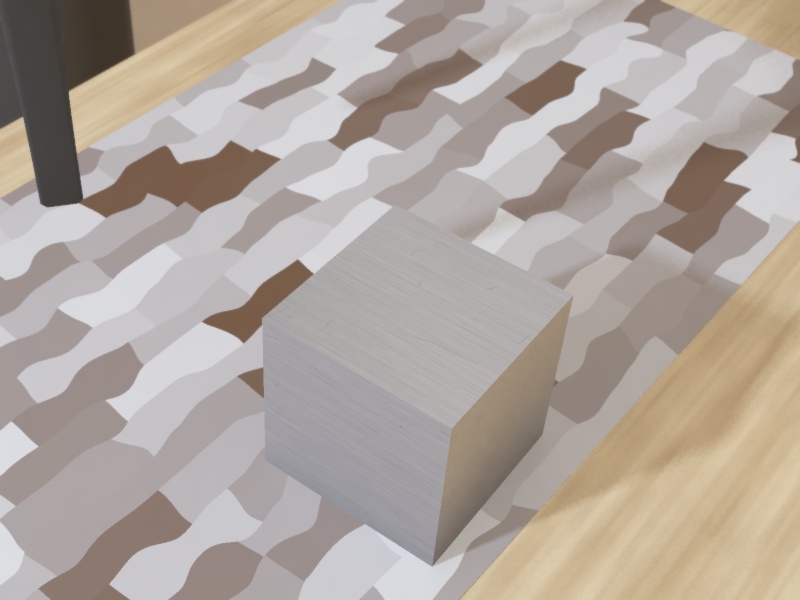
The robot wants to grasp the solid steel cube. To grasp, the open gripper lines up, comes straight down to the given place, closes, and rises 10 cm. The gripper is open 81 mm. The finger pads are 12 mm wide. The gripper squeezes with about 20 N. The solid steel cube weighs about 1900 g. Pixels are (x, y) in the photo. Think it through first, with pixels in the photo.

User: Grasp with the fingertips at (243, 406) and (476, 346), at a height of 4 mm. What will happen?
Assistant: Way in: clear.
The fingers overlap it by 59 mm from their tips.
They meet a corner or a slope.
That's too steep for friction to hold.
Answer: It slips out as the fingers close.
